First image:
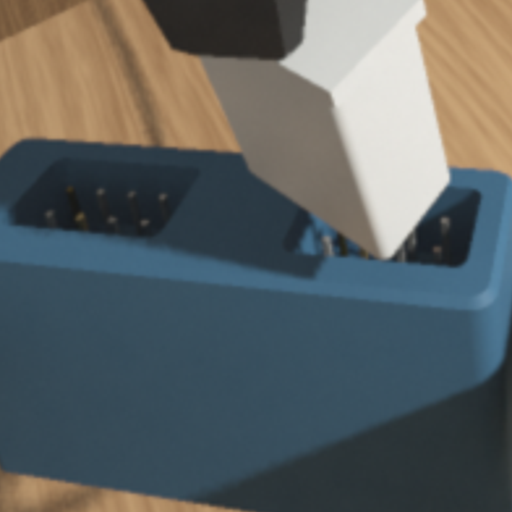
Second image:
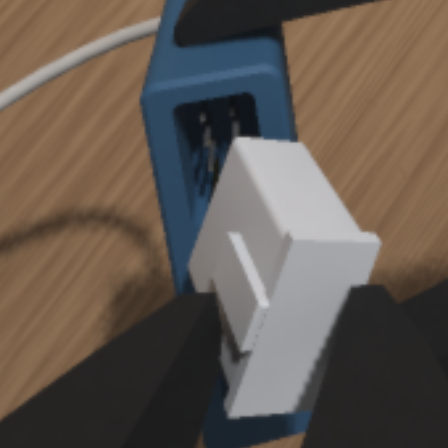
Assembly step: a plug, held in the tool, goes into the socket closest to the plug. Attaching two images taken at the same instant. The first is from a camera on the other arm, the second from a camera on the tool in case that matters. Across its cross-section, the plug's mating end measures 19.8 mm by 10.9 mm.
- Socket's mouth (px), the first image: (384, 218)
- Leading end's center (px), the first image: (347, 173)
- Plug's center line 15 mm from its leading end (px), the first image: (314, 77)
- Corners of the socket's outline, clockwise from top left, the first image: (314, 176), (483, 189), (466, 268), (278, 250)
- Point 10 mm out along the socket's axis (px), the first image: (374, 144)
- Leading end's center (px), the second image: (247, 204)
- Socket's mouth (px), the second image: (222, 159)
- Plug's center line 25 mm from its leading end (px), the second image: (305, 325)
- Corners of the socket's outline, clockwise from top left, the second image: (170, 105), (253, 90), (271, 210), (192, 227)
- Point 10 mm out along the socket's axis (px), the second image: (219, 201)
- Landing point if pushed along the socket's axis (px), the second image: (247, 168)
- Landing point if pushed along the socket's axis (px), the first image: (356, 239)
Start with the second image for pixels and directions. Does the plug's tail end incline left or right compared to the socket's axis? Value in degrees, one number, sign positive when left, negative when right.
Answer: -16
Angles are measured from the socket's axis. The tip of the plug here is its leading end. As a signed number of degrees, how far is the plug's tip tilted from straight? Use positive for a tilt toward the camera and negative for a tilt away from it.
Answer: -2°
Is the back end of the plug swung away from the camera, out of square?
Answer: No
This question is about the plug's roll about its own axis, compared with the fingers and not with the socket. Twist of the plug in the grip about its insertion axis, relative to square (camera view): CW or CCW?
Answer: CW
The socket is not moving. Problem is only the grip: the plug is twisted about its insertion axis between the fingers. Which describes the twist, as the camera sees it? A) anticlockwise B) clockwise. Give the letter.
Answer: B
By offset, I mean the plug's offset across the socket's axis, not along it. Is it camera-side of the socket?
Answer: No.
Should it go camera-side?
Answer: Yes.
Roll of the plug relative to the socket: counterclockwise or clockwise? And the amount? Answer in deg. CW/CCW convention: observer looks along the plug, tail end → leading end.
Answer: Clockwise, 27 degrees
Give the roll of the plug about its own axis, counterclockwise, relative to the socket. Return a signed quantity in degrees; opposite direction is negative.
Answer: -27
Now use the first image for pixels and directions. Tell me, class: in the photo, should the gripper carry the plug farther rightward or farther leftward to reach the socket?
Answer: It should carry it farther rightward.
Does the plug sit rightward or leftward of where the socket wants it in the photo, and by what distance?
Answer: Leftward, 3.2 mm
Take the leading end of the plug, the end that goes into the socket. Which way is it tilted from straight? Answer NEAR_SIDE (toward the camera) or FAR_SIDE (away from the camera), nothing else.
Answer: FAR_SIDE
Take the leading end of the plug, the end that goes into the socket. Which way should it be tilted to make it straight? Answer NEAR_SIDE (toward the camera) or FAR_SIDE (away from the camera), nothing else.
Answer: NEAR_SIDE
